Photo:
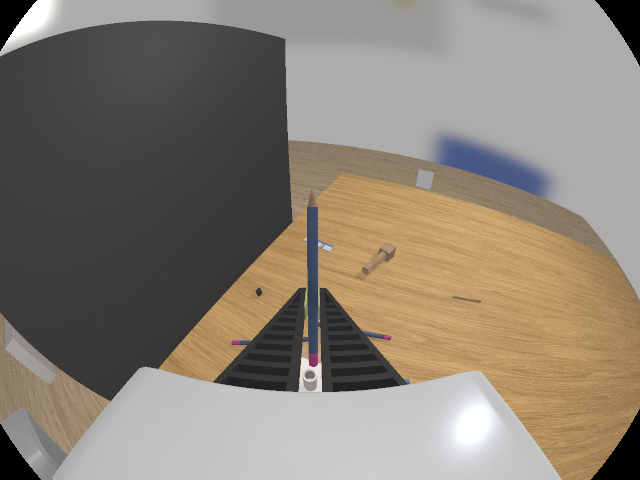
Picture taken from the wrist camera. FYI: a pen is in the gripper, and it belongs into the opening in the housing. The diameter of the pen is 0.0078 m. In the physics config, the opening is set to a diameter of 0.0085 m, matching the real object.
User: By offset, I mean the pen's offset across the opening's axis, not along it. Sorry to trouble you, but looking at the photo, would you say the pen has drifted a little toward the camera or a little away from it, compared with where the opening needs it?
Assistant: away
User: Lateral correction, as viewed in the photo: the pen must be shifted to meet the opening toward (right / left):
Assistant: Left
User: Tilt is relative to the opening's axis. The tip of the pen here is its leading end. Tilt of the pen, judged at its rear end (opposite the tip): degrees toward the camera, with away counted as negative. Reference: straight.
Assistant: -29.4°
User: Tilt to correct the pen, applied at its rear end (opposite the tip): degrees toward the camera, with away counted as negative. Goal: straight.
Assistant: 29.4°
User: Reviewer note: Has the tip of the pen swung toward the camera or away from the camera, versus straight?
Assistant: The tip has swung 29.4° toward the camera.
